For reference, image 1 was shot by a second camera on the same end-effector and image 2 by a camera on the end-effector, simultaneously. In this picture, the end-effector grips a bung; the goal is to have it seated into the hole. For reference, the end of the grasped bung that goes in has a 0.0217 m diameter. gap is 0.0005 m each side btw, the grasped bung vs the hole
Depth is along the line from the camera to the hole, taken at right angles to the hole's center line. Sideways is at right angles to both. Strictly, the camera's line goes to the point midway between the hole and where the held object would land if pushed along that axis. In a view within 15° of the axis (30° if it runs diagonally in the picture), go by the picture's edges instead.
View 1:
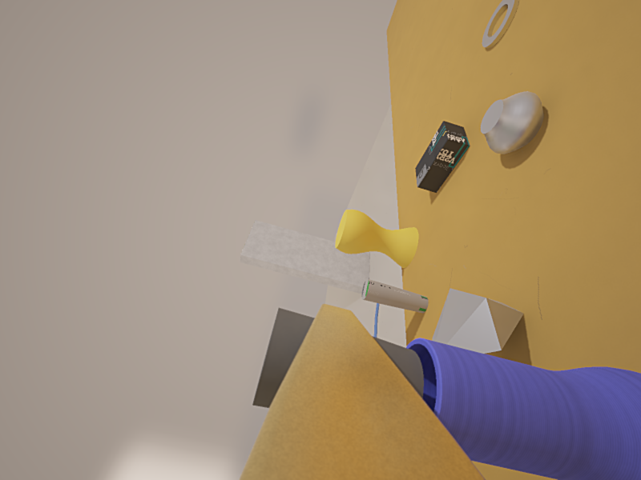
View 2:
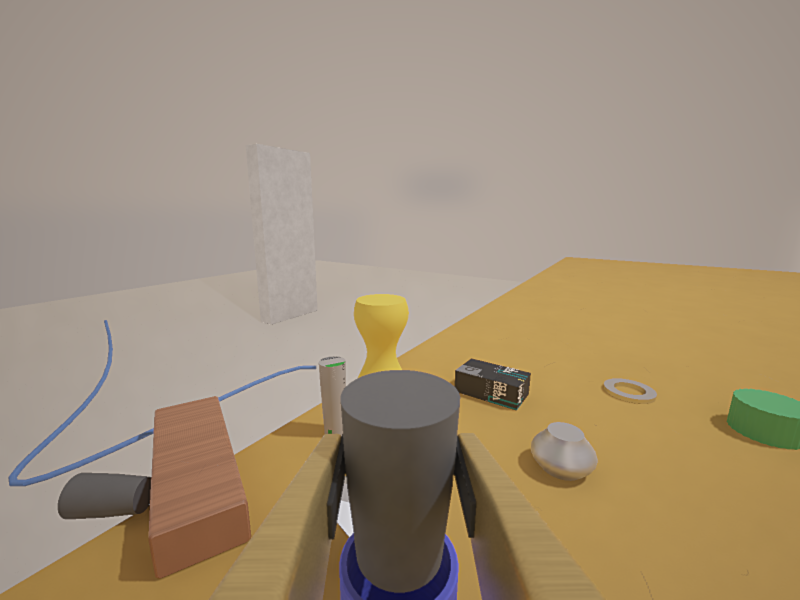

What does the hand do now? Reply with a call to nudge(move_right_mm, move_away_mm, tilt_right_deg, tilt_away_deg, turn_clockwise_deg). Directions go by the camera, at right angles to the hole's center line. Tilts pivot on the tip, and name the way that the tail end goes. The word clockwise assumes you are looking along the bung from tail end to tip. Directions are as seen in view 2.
nudge(-0.1, 0.0, 0, 0, 0)
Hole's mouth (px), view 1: (413, 388)
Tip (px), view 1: (406, 386)
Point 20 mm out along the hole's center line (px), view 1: (339, 371)
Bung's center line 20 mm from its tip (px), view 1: (332, 368)
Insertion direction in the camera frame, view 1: [0.96, 0.26, 0.08]
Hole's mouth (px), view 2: (398, 557)
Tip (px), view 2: (399, 550)
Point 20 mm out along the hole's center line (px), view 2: (399, 479)
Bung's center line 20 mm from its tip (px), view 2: (399, 470)
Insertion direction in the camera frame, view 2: [-0.01, 0.97, 0.24]
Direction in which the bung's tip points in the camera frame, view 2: [-0.01, 0.97, 0.24]
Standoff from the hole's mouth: 2.1 mm
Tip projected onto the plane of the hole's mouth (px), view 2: (399, 557)
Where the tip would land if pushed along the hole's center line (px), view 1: (413, 388)
